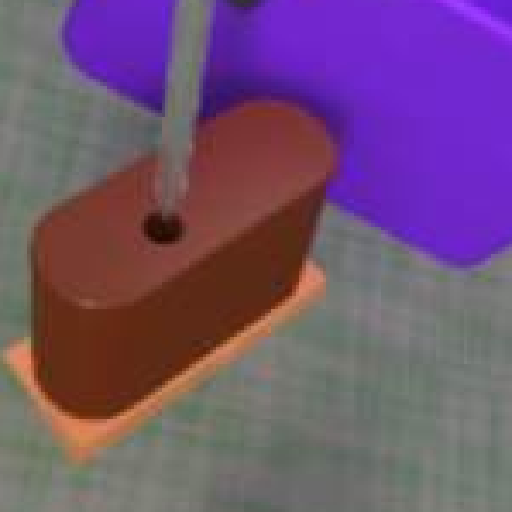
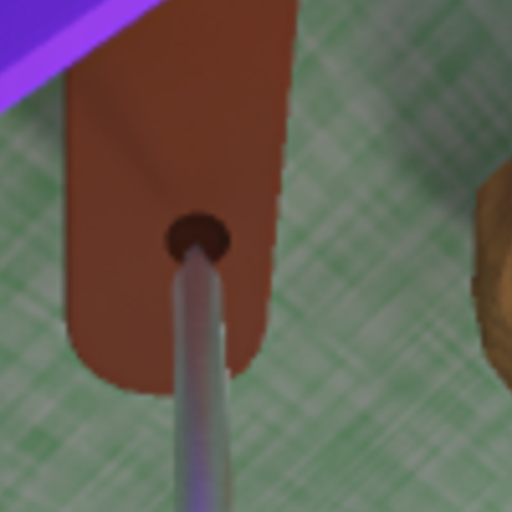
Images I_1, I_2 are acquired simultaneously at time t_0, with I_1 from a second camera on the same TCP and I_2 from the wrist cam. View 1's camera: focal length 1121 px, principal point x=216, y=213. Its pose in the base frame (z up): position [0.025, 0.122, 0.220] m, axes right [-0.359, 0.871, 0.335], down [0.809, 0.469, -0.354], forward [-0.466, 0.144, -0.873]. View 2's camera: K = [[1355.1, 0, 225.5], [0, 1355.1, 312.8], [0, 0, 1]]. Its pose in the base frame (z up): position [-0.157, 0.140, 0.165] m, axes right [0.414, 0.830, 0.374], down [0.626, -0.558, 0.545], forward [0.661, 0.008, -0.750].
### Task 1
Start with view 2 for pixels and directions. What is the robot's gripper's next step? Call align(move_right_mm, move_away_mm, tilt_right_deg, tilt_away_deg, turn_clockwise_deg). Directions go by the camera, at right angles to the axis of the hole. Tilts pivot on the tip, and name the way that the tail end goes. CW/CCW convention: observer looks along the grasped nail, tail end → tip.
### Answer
align(0.2, 0.5, 0, 0, 0)
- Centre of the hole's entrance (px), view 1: x=163, y=227
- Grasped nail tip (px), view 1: x=165, y=218
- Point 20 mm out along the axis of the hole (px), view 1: x=173, y=153
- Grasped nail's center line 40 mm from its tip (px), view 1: x=188, y=52
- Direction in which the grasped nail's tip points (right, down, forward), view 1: [-0.12, 0.61, 0.78]
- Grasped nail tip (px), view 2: x=195, y=247
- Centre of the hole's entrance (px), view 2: x=197, y=240
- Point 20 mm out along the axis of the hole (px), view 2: x=201, y=343
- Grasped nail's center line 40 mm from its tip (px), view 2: x=203, y=486
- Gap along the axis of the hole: 2.1 mm
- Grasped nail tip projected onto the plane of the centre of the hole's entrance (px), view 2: x=195, y=237
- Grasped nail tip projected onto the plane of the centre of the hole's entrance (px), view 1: x=164, y=225
